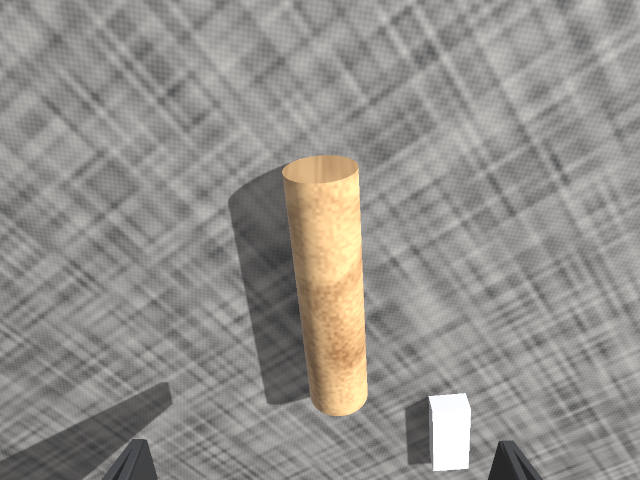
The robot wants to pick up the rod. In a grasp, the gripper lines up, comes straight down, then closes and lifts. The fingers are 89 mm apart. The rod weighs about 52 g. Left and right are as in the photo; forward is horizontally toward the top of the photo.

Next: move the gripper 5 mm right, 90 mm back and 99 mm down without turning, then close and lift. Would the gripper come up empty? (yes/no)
yes
